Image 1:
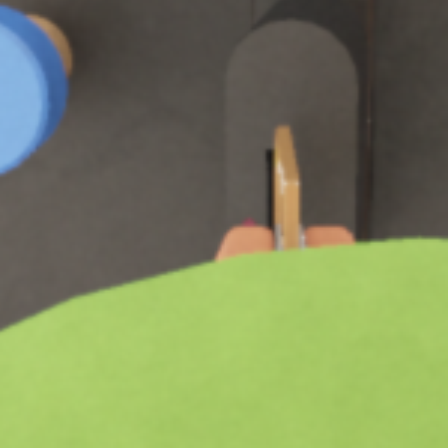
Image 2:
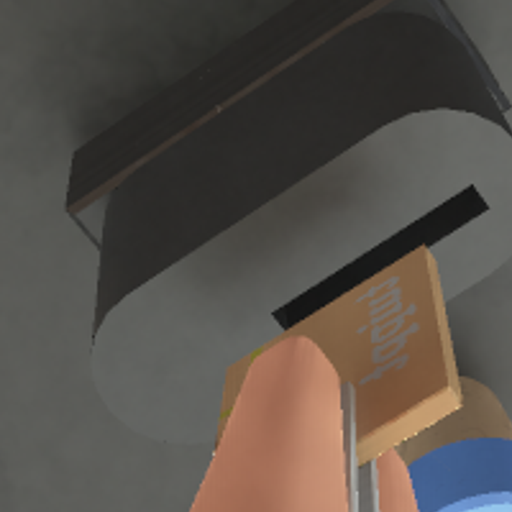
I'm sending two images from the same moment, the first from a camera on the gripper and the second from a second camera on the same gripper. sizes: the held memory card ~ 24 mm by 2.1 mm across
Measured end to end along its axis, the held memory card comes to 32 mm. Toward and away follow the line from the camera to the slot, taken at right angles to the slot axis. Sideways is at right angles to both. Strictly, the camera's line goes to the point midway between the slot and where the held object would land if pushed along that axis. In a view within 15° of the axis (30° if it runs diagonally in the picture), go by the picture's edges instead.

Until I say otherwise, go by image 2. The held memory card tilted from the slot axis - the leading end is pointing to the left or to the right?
Right
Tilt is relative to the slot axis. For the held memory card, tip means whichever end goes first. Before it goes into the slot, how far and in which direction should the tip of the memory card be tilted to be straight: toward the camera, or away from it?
7.7° toward the camera
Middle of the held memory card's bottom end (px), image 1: (282, 202)
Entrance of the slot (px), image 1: (277, 225)
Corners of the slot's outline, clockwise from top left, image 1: (266, 149), (288, 150), (287, 299), (266, 298)
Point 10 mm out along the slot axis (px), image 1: (269, 245)
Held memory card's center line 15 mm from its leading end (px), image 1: (285, 231)
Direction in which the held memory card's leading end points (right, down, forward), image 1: [-0.02, -0.28, 0.96]
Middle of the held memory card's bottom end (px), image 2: (329, 314)
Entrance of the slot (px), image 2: (379, 261)
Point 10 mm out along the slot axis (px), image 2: (392, 308)
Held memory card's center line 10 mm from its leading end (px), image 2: (330, 356)
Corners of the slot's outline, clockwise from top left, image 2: (270, 313), (472, 184), (490, 208), (289, 336)
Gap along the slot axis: 6.9 mm
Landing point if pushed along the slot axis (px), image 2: (323, 281)
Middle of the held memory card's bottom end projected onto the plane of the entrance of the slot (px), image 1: (286, 190)
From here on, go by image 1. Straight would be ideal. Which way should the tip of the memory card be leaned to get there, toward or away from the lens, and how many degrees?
Toward the lens, 4.0°
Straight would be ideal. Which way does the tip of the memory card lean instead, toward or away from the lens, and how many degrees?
Away from the lens, 4.0°
